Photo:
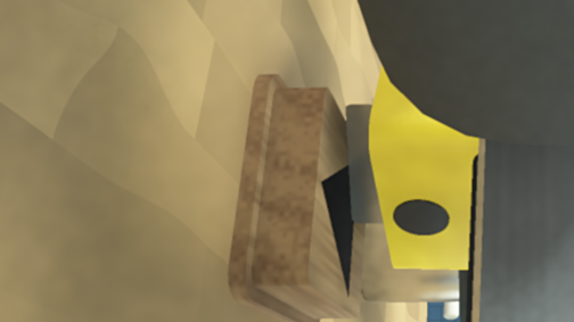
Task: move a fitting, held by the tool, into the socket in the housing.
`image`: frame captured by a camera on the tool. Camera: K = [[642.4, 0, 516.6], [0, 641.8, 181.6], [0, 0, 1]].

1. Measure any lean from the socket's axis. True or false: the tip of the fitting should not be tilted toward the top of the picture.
True
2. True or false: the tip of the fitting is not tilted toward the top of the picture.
False
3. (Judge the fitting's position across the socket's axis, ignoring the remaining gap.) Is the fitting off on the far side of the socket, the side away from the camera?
Yes
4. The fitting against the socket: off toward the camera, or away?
away
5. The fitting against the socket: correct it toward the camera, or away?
toward the camera
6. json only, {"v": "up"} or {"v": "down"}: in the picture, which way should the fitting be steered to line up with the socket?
{"v": "down"}
